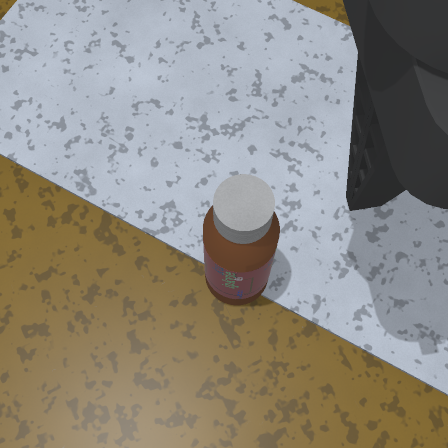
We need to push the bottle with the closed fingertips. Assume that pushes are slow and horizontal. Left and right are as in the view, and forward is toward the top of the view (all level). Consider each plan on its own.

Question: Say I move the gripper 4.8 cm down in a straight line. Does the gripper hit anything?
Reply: No

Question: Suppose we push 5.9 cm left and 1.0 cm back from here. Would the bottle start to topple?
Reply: Yes.
